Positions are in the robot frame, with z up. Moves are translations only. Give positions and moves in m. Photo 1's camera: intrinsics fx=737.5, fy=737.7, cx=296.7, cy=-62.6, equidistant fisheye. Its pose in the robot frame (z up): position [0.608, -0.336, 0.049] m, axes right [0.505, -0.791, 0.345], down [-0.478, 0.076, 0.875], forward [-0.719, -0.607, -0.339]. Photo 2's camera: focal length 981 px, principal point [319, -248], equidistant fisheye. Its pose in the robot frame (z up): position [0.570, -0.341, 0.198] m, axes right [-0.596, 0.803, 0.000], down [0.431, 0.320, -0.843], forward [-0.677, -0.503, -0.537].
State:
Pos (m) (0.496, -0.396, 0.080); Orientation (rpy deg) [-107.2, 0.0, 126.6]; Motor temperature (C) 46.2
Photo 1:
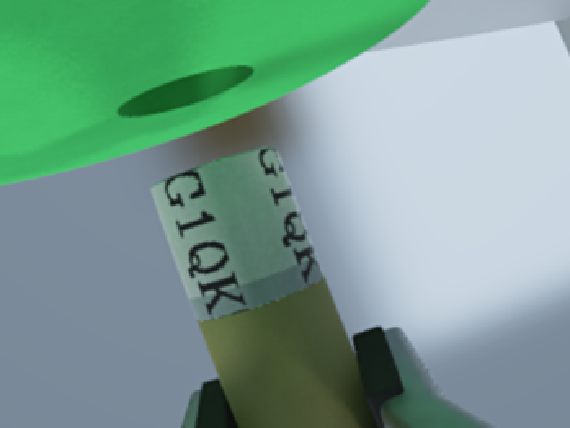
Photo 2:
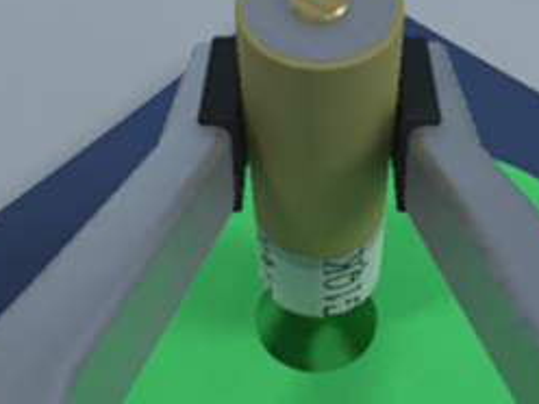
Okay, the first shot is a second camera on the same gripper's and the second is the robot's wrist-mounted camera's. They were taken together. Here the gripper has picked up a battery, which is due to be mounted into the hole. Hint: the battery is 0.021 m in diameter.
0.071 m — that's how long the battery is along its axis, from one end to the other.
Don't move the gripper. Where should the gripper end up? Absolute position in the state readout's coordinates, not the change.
(0.496, -0.396, 0.080)
